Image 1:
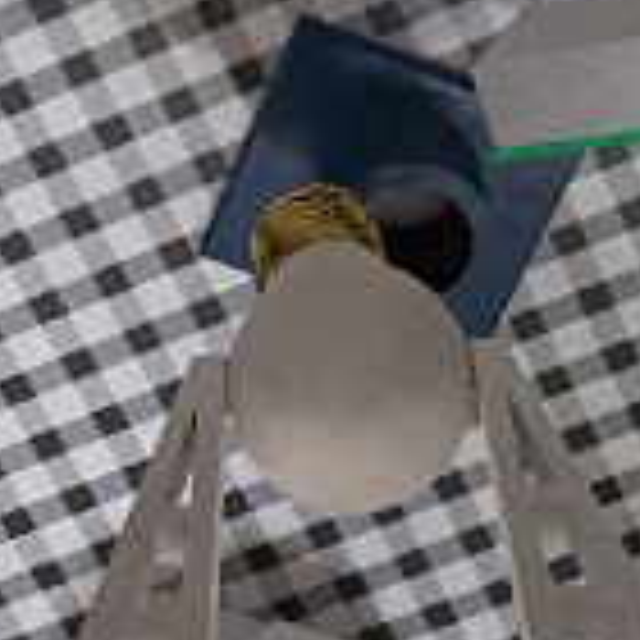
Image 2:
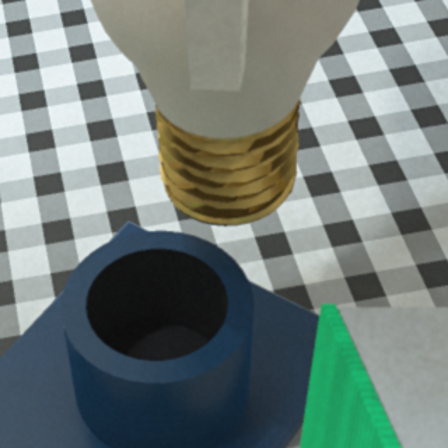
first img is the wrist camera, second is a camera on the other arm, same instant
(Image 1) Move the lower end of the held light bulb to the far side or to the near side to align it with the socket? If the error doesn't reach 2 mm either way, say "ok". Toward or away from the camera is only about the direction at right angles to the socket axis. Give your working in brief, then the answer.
Image 1: leading end at (315, 238), socket at (408, 244)
Image 2: leading end at (227, 176), socket at (156, 302)
Let g be the gap along the axis, d the offset away from image 1's camera, and s the offset to the right in image 1
s ≈ -12.5 mm
In image 1 it looks -2.5 mm out along the axis: 0.46 g + 0.88 d + 0.05 s = -2.5
In image 2 it looks 15.4 mm out along the axis: 0.61 g + 0.13 d - 0.78 s = 15.4
Solving: g = 10.9 mm, d = -7.8 mm
=> Far side
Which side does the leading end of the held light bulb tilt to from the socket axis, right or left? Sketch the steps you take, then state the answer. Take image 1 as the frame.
Leading end at (315, 238)
30 mm back along its center line: (343, 360)
If it were straight, that would be at (320, 358)
The difference has a component of 23.6 px right
At about 8.63 px/mm, that's 23.6 / 8.63 = 2.7 mm
Its rear end leans asin(2.7 / 30) = 5° that way, so its leading end points left
=> Left
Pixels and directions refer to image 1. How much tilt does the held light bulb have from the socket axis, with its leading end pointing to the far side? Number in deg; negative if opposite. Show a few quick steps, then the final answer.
If it were straight, the held light bulb would be seen about 27° from end-on
It's seen about 29° from end-on
Its rear end leans 29 - 27 = 2° to the far side, so its leading end points to the near side
=> -2
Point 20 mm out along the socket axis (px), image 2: (150, 195)
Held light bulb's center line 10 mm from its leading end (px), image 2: (227, 123)
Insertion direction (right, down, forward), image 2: [0.11, 0.63, 0.77]
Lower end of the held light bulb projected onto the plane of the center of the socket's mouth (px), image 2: (226, 233)
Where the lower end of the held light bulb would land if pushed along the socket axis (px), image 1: (313, 201)
